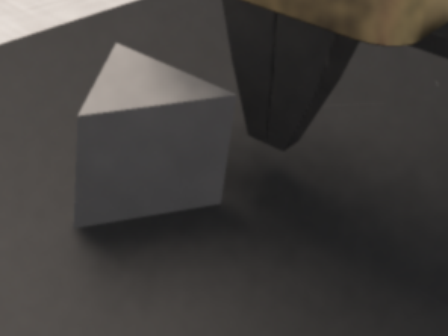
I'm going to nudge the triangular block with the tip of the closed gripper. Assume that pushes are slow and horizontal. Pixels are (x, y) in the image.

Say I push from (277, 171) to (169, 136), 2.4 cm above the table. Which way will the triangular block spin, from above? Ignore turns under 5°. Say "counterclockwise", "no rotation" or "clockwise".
counterclockwise
